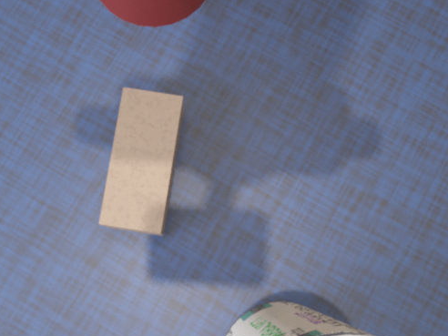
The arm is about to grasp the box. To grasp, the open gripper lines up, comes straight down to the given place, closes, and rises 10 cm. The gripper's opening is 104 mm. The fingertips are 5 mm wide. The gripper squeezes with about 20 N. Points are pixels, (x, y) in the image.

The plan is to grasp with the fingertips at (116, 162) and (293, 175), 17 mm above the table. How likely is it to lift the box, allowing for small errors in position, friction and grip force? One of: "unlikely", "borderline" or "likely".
borderline
